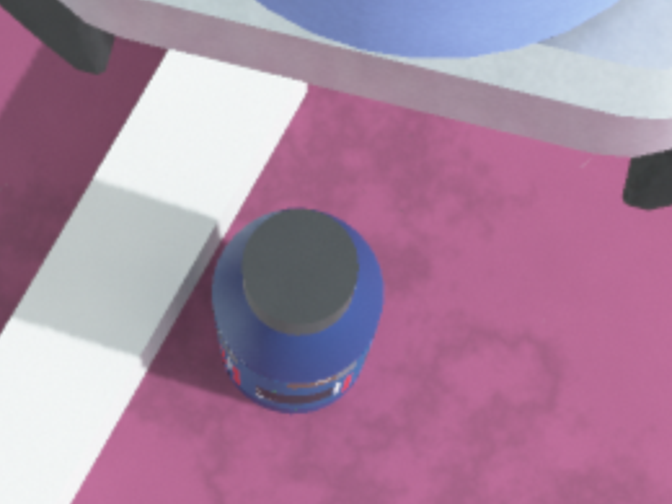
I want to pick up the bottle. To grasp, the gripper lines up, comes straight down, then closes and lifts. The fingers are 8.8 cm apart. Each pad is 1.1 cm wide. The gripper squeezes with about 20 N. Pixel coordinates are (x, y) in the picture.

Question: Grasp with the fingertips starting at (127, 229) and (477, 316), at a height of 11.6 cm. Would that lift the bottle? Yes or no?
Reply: Yes
